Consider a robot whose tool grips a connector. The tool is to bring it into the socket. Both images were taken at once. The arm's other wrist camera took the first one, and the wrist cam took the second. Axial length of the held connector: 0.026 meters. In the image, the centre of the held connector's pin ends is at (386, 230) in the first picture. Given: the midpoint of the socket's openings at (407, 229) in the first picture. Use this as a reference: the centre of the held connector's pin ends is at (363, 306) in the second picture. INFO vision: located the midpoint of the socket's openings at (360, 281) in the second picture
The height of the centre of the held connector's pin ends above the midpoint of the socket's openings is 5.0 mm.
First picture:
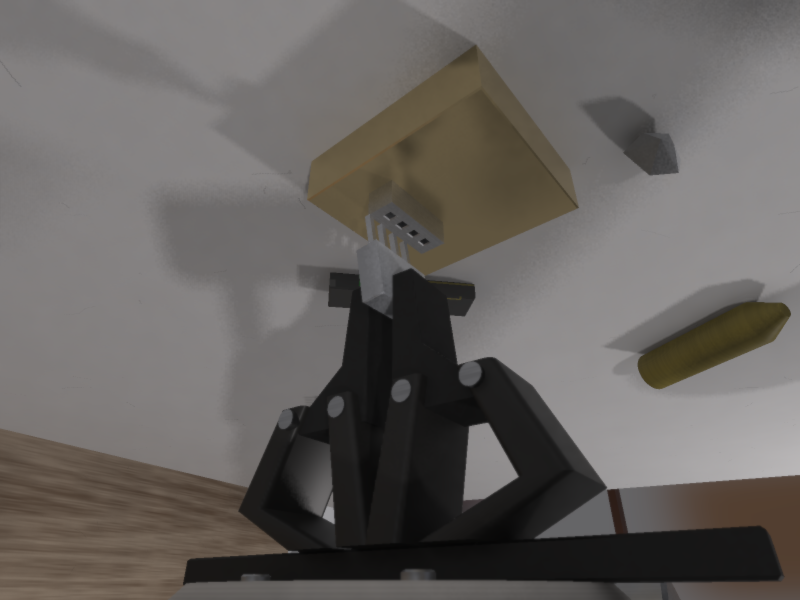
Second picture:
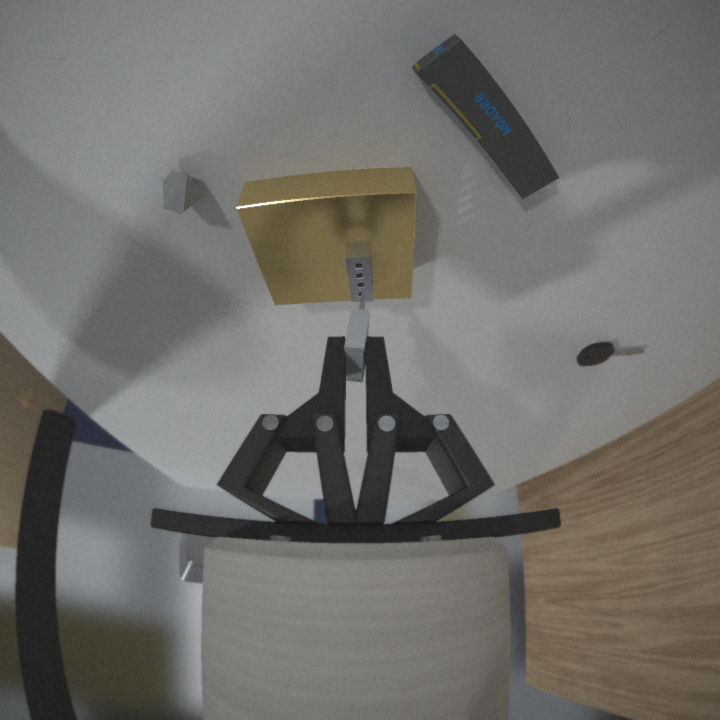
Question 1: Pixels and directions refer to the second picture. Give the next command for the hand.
Swing the connector's tail end 7 deg right and 3 deg away from the camera, pivoting on its leading end. Roll it 5 deg counterclockwise, as seen from its tail end. Shift the connector 1.0 mm left and 8.3 mm toward the camera. Then push it straight in.

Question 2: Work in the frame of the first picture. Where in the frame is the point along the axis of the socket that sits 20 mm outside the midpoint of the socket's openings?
(408, 290)

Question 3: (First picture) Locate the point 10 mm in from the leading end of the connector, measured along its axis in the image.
(391, 260)

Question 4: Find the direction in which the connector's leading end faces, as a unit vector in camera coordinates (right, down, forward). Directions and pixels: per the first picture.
[-0.14, -0.84, 0.52]

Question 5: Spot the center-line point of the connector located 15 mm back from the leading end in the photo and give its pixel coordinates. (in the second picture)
(358, 338)

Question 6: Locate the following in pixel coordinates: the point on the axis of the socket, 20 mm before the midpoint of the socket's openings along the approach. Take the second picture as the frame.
(360, 326)

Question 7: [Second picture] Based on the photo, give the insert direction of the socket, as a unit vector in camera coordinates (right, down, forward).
[0.00, -0.86, 0.51]

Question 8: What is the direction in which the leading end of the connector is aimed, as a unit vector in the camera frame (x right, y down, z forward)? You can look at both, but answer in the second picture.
[0.13, -0.82, 0.55]

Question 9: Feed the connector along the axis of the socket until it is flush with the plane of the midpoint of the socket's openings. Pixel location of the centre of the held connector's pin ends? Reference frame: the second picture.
(363, 295)

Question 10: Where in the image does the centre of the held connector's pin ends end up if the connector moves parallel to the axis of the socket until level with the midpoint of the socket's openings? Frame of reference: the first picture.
(387, 216)

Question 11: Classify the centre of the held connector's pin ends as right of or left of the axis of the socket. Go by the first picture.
left

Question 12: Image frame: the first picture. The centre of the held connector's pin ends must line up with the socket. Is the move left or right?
right
